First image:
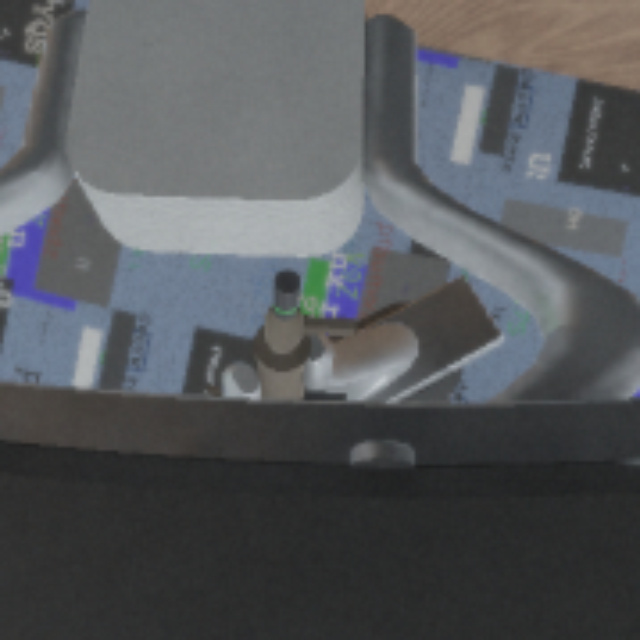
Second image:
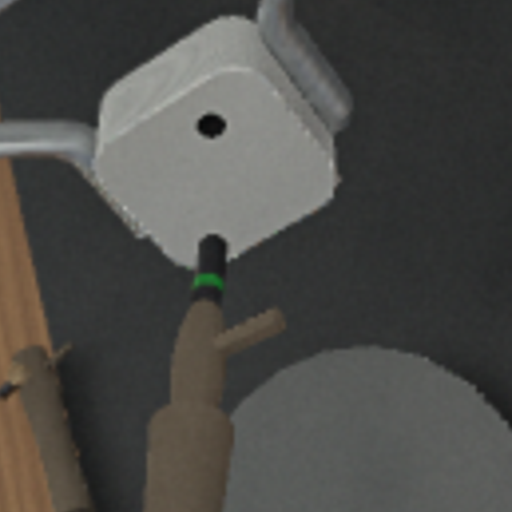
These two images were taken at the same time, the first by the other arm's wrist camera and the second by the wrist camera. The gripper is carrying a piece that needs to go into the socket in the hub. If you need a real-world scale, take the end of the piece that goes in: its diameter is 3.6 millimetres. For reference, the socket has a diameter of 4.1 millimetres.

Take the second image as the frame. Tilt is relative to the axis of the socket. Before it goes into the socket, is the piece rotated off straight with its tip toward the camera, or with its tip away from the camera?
It's rotated with its tip toward the camera.

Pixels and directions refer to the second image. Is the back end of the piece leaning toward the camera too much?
No

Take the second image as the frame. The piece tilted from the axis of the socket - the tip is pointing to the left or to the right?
Right

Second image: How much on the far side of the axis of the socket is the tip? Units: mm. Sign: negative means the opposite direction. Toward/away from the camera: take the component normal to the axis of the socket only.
0.0
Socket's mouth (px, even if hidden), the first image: x=268, y=199
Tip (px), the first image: x=287, y=281
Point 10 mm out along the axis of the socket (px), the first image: x=275, y=232
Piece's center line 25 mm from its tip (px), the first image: x=283, y=334
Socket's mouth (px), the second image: x=211, y=125
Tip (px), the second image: x=213, y=245
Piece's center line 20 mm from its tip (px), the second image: x=200, y=360
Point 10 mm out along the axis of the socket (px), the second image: x=211, y=164
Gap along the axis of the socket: 28.1 mm
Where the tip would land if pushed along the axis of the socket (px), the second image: x=211, y=125
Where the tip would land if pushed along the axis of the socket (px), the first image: x=269, y=199
